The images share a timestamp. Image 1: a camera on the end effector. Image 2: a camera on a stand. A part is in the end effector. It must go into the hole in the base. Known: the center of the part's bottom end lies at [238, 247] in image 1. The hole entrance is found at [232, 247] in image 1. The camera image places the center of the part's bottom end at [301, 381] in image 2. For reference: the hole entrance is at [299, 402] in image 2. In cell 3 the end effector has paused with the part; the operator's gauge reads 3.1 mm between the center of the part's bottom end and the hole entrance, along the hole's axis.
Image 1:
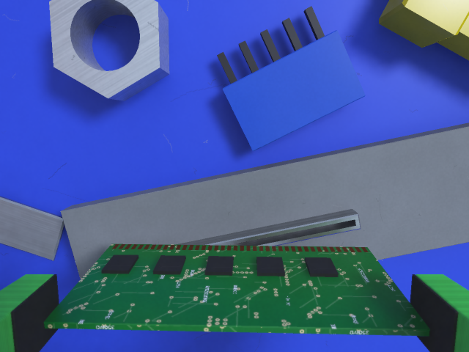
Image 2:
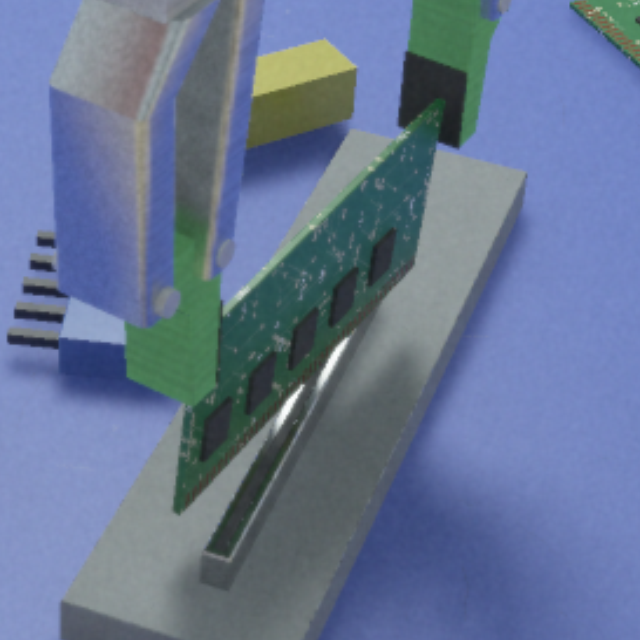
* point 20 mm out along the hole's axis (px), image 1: [231, 273]
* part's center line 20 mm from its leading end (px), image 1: [236, 279]
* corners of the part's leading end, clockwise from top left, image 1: [117, 243], [361, 246], [360, 251], [117, 248]
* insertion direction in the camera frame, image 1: [0.00, -0.16, 0.99]
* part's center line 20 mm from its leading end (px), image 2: [314, 299]
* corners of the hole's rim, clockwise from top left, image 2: [361, 279], [372, 281], [228, 546], [216, 543]
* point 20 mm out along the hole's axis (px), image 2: [307, 315]
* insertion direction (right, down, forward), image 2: [-0.04, 0.85, 0.52]
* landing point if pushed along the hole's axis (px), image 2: [300, 394]
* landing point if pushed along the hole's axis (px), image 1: [237, 244]
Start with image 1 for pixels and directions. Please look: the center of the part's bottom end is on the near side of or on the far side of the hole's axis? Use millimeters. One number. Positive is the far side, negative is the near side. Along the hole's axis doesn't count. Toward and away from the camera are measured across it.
-1.1
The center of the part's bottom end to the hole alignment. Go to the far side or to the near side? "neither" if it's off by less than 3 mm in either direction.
neither
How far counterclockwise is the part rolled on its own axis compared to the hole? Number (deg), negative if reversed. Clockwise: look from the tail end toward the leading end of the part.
-12
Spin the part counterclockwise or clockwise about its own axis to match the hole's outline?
counterclockwise
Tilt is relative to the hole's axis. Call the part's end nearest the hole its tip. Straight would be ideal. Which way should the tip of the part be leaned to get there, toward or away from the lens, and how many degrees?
Away from the lens, 5°
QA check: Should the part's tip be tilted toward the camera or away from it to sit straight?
The tip should be tilted 5° away from the camera.
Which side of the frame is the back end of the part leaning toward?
Left
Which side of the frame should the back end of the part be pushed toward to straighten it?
Right
